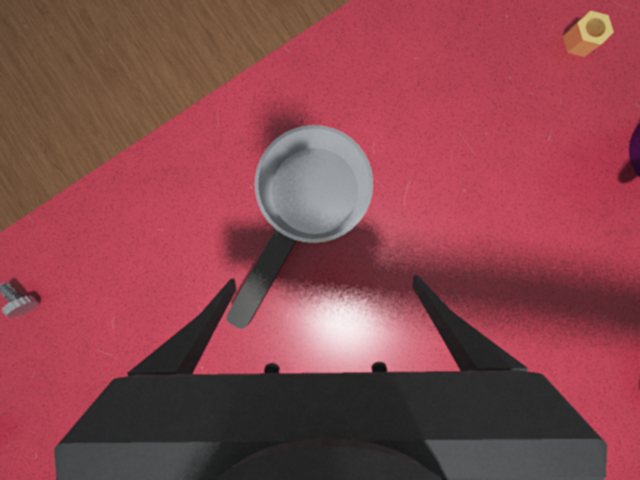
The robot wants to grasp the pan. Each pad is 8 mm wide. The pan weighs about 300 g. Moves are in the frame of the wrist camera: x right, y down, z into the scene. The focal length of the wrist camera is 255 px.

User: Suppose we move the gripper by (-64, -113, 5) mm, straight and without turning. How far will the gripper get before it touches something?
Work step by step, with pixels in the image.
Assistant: Path of the gripper's tip: (323, 282) to (219, 97)
Height above the table: 121 mm to 121 mm
Nothing is in the way.
Answer: All the way

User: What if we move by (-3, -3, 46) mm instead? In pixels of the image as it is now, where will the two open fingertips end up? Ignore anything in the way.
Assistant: (251, 269) and (387, 267)

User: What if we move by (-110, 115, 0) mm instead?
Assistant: (50, 476) and (226, 474)

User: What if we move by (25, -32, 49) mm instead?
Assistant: (287, 232) and (421, 230)

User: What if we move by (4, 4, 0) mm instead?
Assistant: (242, 289) and (419, 286)

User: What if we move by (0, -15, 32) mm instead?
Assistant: (250, 255) and (396, 252)

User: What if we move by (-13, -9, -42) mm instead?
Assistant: (172, 280) and (417, 276)

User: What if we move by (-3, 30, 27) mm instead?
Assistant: (244, 319) and (394, 317)

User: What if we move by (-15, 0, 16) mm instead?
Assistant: (221, 279) and (381, 276)
